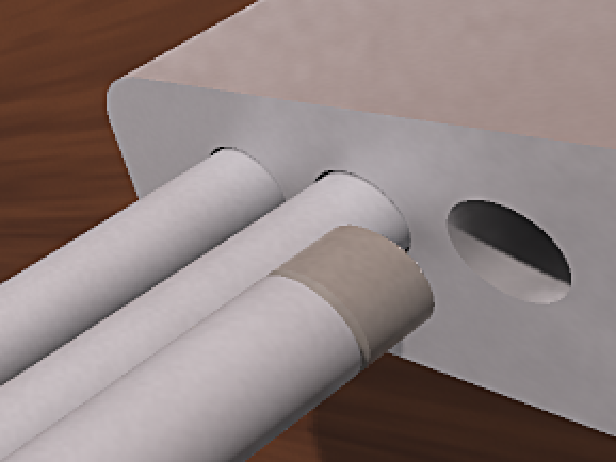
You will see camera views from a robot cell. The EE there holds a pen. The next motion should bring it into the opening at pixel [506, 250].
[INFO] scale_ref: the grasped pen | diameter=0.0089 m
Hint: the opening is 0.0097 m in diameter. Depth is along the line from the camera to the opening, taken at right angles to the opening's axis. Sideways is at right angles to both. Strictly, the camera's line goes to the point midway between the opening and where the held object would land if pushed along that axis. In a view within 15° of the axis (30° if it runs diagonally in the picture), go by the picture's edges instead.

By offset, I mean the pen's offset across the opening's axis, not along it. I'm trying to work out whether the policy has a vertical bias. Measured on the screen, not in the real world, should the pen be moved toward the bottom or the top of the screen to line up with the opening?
Bottom
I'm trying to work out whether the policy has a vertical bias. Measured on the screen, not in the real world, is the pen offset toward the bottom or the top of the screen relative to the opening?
Top
